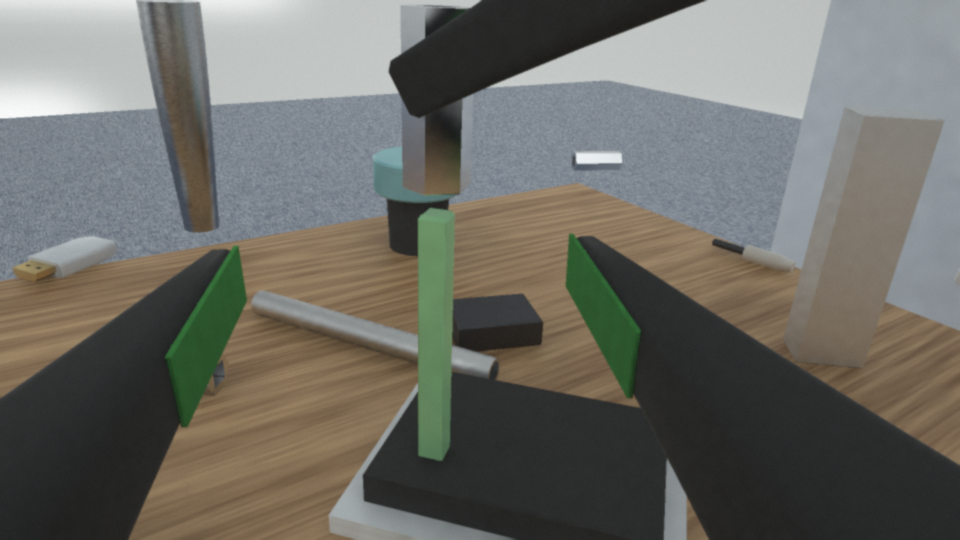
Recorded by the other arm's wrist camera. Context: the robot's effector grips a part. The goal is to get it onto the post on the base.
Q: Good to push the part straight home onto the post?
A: Yes. It's lined up and straight, so slide it straight on.
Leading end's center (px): [436, 186]
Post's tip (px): [436, 212]
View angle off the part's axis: 73 degrees
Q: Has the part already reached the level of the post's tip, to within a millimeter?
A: No
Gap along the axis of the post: 6 mm
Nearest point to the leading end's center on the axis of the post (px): [436, 186]
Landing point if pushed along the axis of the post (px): [436, 212]
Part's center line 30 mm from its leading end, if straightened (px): [438, 33]
